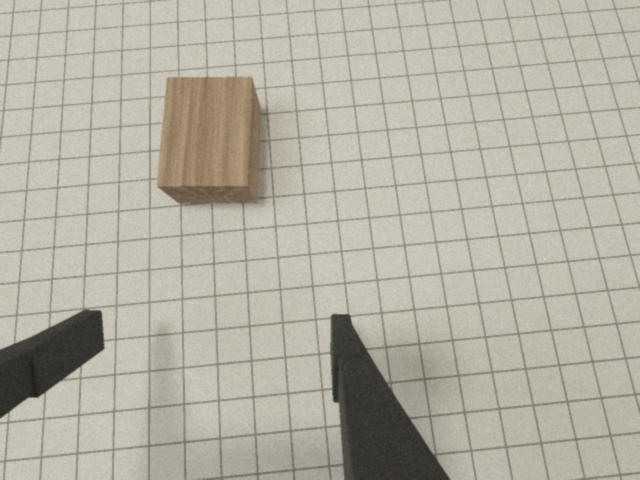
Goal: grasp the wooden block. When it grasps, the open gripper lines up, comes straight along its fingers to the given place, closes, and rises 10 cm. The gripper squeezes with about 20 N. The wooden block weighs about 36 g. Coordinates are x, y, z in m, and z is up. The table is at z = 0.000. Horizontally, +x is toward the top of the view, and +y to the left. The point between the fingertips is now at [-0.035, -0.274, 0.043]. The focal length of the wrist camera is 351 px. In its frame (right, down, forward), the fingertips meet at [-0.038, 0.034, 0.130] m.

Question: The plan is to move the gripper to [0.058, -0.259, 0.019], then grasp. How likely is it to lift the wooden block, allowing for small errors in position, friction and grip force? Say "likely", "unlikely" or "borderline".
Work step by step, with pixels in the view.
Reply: Open fingertips: [128, 133] and [298, 135]
Their height above the table: 0.019 m
Way in: clear.
The fingers overlap it by 0.010 m from their tips.
Width at the pads: 0.041 m
Once gripped, the pads press on it head-on.
Weight: about 36 g
Center of mass: [213, 142]
The pads can hold that.
Answer: likely

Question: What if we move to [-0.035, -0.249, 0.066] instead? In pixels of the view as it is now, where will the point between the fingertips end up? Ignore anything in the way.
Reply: [116, 335]

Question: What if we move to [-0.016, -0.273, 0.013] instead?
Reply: [236, 285]

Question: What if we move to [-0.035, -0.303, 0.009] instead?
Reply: [300, 328]
